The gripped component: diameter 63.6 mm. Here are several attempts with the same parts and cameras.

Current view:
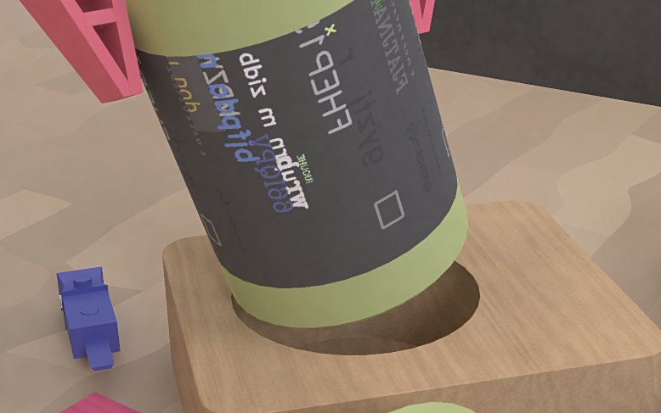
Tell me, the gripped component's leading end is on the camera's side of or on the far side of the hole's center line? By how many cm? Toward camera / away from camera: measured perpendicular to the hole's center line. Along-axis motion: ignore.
0.23 cm to the far side
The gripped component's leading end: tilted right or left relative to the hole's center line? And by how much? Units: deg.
15.1° right
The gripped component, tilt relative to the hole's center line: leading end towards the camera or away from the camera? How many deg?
8.8° away

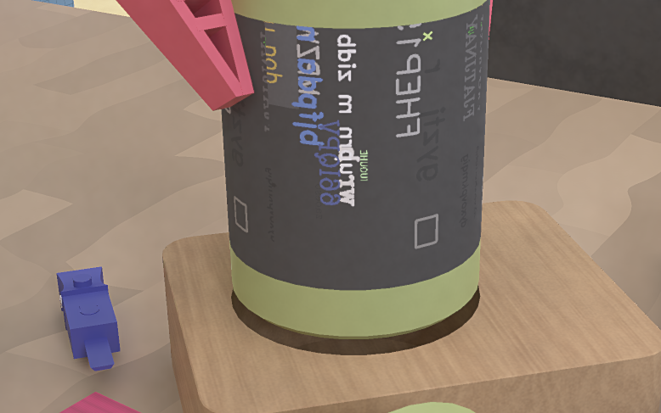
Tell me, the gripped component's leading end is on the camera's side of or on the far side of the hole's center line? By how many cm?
0.00 cm
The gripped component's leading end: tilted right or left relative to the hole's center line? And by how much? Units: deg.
0.0°
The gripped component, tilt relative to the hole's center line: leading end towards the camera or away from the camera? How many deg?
0.0°

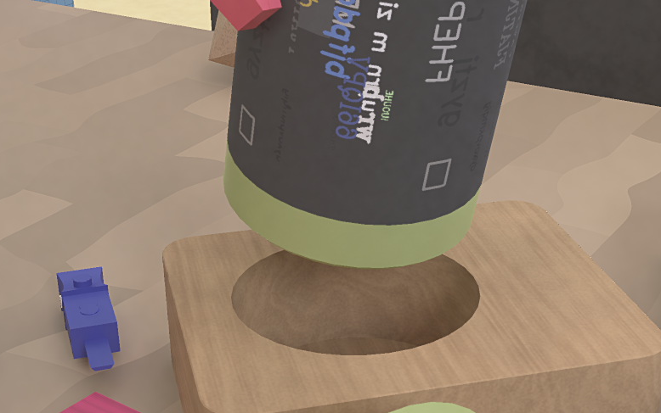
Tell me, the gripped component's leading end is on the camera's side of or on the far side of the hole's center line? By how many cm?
0.30 cm to the far side
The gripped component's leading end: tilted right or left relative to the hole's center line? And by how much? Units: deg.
8.9° left
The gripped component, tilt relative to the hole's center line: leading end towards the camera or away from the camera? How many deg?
10.3° away

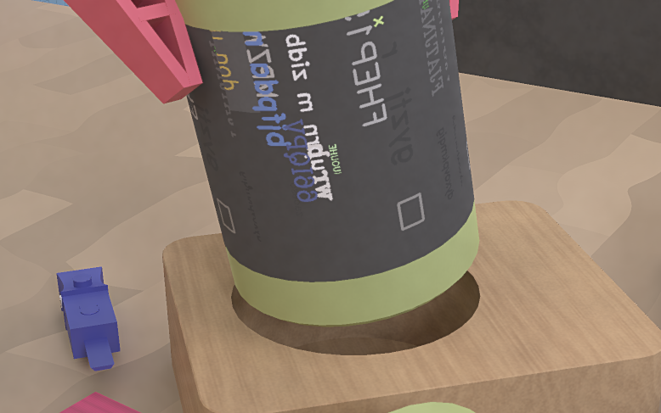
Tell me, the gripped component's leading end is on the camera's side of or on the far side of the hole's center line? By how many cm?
0.02 cm to the far side
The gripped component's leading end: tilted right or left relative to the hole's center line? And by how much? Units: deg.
8.6° right
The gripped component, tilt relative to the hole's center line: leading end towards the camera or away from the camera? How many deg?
5.7° away

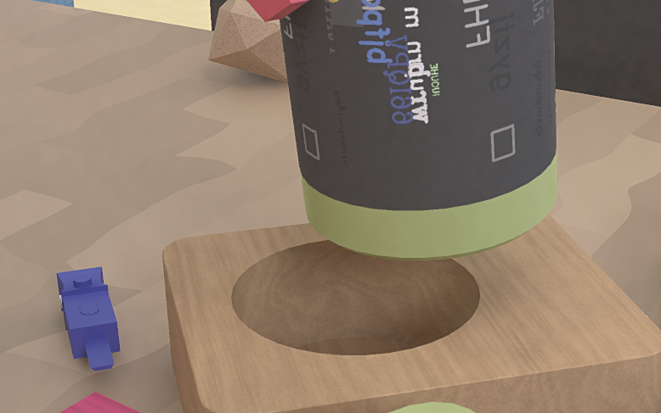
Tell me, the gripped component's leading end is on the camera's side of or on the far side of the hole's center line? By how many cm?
0.33 cm to the far side
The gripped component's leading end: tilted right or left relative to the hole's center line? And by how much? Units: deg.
5.0° right
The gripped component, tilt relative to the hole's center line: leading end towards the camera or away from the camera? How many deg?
3.3° away

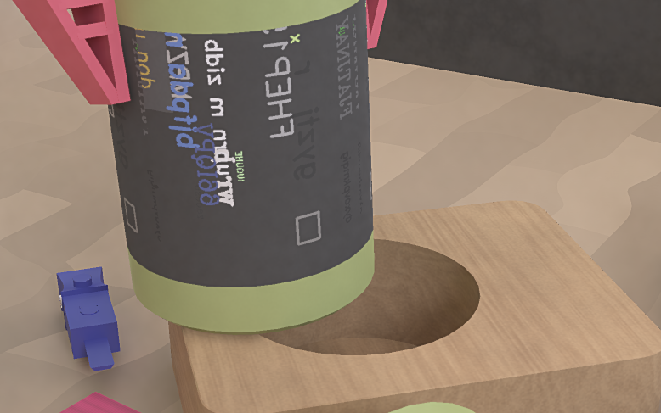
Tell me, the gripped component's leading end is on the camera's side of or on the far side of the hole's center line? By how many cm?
0.82 cm to the far side
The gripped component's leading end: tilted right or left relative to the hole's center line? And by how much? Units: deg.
1.5° right
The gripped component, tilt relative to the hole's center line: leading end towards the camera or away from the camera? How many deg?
1.1° away
